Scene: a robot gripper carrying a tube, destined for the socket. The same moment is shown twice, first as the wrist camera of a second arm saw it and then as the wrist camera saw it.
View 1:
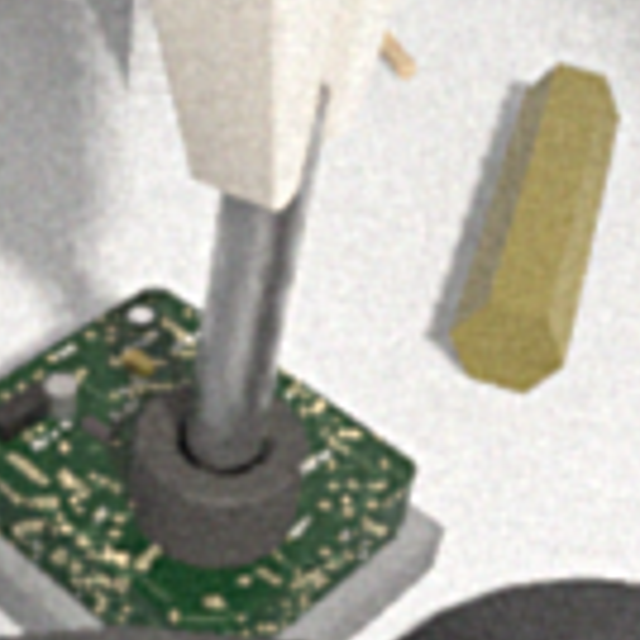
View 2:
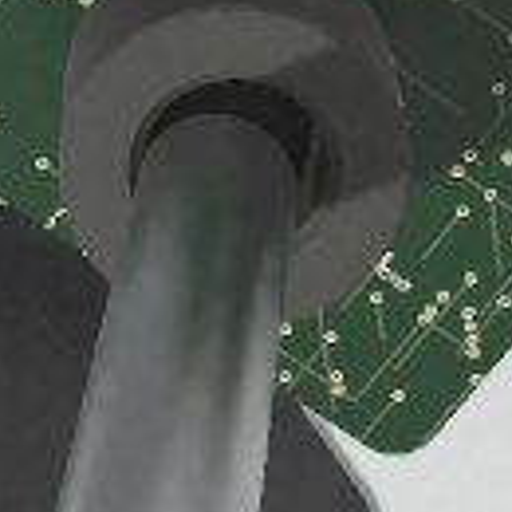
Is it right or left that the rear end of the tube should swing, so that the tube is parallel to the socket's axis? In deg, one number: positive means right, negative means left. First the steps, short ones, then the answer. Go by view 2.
Leading end at (217, 186)
30 mm back along its center line: (176, 409)
If it were straight, that would be at (229, 400)
The difference has a component of 53.2 px left
At about 16.22 px/mm, that's 53.2 / 16.22 = 3.3 mm
Its rear end leans asin(3.3 / 30) = 6° that way, so its leading end points right
Final answer: 6

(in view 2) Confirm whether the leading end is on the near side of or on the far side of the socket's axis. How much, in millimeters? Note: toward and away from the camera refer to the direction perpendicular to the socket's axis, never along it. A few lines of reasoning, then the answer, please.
View 2: leading end at (217, 186), socket at (235, 172)
View 1: leading end at (224, 436), socket at (222, 437)
Let g be the gap along the axis, d the offset away from view 2's camera, and s the offset to the right in view 2
s ≈ -1.3 mm
In view 2 it looks 0.9 mm out along the axis: 0.43 g + 0.9 d + 0.01 s = 0.9
In view 1 it looks 0.3 mm out along the axis: 0.69 g + 0.03 d + 0.72 s = 0.3
Solving: g = 1.8 mm, d = 0.2 mm
Final answer: 0.2 mm to the far side

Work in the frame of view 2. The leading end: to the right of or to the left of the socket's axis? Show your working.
Leading end at (217, 186), socket at (235, 172)
Gap along the axis ≈ 1.7 mm
Pushed straight in, it lands at (217, 175)
Its miss has a component of 18.0 px left
Scale that way ≈ 13.64 px/mm
Offset = 18.0 / 13.64 = 1.3 mm
Final answer: left
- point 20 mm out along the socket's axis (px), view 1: (234, 341)
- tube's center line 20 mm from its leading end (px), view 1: (238, 350)
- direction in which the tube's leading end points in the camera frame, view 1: [-0.04, 0.56, 0.83]
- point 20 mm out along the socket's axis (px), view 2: (244, 303)
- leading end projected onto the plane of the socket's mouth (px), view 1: (223, 444)

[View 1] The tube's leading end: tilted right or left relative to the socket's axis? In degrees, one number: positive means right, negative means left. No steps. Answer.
-1

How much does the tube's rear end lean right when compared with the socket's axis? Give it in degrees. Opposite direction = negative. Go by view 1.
1
